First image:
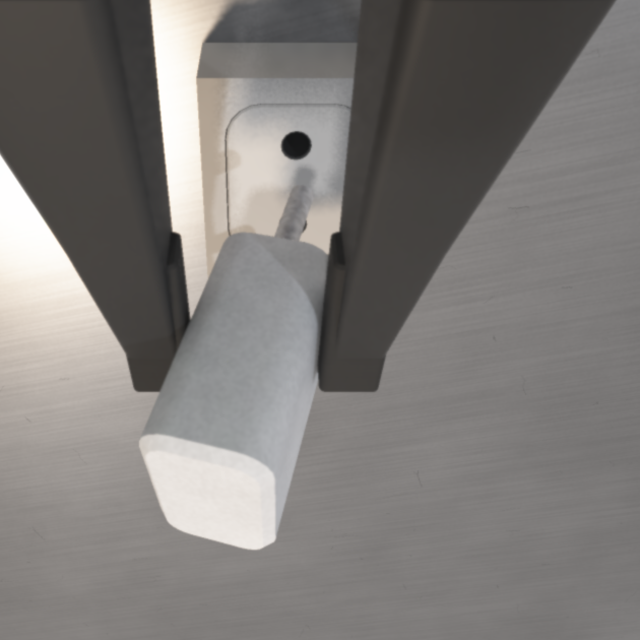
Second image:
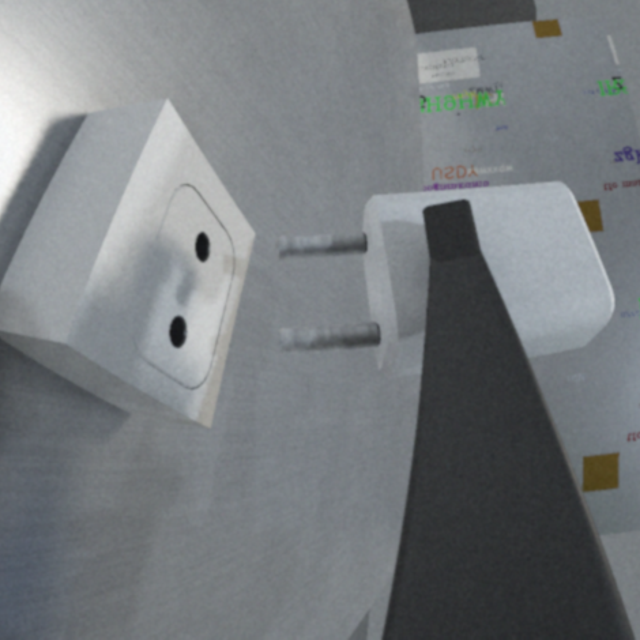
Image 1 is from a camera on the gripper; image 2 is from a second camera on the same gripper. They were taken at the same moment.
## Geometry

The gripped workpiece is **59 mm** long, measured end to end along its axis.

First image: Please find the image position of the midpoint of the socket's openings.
(294, 186)
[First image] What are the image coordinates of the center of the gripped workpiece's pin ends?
(301, 230)
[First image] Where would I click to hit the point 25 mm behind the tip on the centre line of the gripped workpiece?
(268, 328)
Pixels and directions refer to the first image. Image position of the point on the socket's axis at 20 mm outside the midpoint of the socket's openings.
(298, 237)
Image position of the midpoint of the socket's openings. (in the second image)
(190, 288)
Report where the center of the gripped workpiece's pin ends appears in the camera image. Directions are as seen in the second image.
(277, 292)
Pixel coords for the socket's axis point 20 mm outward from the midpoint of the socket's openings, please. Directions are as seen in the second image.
(285, 289)
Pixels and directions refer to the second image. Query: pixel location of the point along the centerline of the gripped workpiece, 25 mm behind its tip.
(415, 282)
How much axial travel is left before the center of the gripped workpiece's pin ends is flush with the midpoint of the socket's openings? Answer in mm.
19 mm
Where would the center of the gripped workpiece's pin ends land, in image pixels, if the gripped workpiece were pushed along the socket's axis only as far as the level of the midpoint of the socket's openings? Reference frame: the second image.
(188, 290)
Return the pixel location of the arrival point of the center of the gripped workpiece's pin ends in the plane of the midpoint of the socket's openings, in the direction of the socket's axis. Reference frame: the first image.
(297, 183)
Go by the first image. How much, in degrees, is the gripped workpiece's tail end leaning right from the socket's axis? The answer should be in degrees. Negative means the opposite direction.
-17
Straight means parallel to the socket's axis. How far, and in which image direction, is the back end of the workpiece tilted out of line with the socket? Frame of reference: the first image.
17° to the left
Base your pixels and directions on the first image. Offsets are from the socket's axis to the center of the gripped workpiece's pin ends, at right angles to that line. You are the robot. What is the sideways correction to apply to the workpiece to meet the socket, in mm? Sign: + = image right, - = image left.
-1 mm
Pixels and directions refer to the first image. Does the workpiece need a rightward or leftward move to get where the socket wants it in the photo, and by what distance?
Leftward, 1 mm
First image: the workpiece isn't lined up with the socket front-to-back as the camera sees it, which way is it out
forward, toward the camera
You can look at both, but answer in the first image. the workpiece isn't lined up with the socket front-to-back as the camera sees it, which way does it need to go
back, away from the camera
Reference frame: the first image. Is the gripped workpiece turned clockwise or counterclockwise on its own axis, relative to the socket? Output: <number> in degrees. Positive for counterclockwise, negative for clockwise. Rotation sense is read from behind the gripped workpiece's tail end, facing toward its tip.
0
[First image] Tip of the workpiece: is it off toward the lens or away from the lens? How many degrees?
Toward the lens, 10°
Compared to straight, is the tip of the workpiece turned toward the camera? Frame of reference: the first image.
Yes
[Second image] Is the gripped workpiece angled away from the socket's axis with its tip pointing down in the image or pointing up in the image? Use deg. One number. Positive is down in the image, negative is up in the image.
3
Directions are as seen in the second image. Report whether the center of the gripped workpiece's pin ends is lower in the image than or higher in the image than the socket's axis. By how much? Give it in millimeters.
Lower, 1 mm
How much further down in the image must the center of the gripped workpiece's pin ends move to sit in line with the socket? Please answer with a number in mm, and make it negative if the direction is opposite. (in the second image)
-1
